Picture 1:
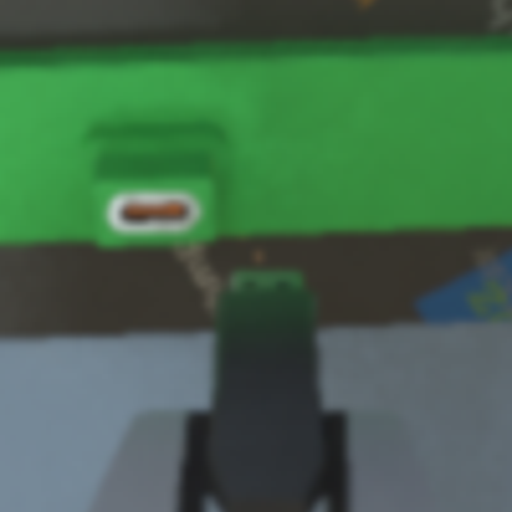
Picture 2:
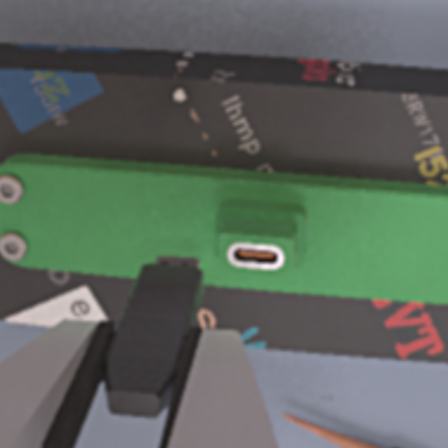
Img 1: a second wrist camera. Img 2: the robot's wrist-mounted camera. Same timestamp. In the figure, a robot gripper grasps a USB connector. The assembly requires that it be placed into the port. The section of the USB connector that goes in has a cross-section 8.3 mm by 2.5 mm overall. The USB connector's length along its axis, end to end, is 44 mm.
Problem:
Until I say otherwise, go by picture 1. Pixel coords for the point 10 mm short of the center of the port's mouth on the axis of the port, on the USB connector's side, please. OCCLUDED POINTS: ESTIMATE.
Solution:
(153,252)

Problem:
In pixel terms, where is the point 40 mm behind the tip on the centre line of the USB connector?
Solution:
(266,492)

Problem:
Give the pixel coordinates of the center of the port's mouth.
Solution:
(154,212)

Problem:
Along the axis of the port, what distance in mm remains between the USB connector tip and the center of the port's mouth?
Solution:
11.6 mm

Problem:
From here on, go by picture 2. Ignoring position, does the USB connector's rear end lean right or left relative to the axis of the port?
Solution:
Right

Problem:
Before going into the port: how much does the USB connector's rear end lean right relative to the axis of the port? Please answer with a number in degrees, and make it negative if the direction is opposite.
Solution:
+3

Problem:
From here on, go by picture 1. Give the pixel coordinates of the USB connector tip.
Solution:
(266,280)

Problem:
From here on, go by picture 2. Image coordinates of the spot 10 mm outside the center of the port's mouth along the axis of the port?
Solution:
(249,280)

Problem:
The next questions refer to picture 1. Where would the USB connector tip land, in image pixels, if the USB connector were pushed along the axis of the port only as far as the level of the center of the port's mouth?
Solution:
(261,233)

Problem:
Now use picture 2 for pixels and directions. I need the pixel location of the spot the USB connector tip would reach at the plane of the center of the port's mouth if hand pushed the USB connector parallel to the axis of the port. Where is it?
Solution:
(189,235)

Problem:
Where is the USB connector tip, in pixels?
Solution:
(177,262)

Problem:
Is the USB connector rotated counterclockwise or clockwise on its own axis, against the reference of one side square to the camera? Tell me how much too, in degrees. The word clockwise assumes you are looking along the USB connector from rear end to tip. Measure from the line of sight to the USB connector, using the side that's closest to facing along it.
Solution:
Counterclockwise, 15°

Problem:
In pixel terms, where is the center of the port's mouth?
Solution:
(255,256)

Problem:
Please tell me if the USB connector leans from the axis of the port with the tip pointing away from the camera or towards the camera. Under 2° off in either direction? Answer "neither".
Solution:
neither

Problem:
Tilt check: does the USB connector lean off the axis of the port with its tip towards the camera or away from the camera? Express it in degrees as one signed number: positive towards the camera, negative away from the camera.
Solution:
-1

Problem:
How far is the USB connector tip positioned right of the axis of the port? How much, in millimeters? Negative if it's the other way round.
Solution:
-13.2

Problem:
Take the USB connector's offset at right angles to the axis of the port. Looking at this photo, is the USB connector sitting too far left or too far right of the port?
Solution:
It's sitting too far left.

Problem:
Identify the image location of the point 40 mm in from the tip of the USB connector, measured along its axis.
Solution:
(138,389)

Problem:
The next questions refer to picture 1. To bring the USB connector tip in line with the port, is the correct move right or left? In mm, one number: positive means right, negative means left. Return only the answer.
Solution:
-12.7

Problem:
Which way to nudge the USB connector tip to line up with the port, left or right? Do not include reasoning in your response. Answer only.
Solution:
Left
